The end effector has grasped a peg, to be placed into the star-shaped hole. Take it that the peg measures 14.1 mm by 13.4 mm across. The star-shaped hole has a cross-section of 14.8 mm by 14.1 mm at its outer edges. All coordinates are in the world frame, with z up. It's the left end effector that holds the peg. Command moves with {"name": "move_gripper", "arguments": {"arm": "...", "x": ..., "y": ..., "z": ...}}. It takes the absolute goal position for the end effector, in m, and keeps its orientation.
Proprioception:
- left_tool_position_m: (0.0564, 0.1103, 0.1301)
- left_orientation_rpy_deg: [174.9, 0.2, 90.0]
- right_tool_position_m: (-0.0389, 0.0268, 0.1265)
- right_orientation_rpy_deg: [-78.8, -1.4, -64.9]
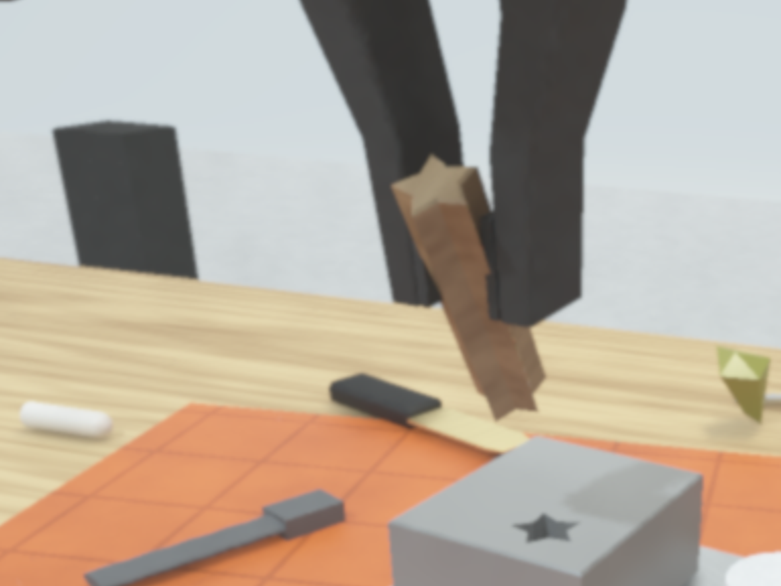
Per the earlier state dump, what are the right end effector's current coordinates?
(-0.0389, 0.0268, 0.1265)
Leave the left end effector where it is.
{"name": "move_gripper", "arguments": {"arm": "left", "x": 0.0564, "y": 0.1103, "z": 0.1301}}
